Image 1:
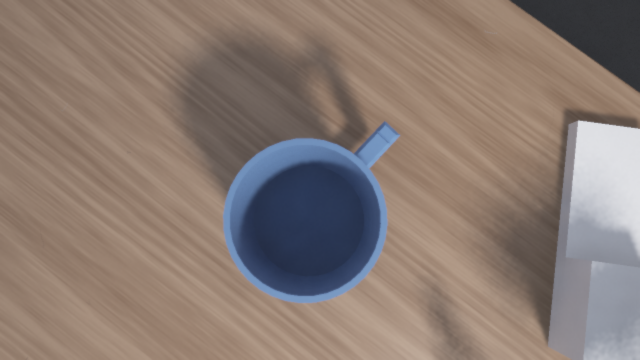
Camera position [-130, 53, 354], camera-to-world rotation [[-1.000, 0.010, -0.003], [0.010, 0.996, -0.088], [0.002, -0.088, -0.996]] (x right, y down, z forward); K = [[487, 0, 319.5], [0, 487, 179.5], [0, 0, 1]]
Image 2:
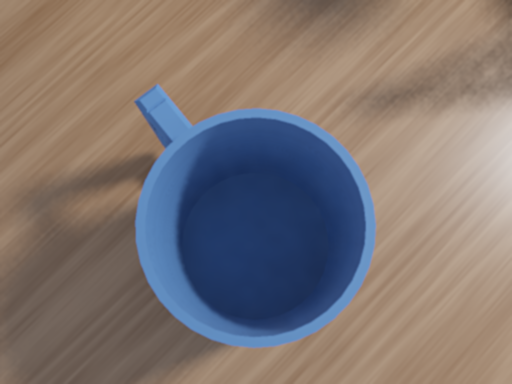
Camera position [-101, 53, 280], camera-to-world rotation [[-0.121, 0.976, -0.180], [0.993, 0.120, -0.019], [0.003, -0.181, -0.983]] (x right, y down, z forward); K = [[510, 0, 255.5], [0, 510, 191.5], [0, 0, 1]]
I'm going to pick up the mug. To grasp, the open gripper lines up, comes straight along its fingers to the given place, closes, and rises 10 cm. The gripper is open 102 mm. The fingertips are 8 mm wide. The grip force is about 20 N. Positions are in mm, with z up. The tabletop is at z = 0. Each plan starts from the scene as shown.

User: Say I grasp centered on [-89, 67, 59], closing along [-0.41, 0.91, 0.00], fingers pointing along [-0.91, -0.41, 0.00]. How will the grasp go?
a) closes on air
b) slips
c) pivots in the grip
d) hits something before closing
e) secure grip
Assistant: b

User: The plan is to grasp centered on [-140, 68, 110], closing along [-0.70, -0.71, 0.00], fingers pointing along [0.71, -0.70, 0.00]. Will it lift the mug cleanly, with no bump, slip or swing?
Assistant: No.
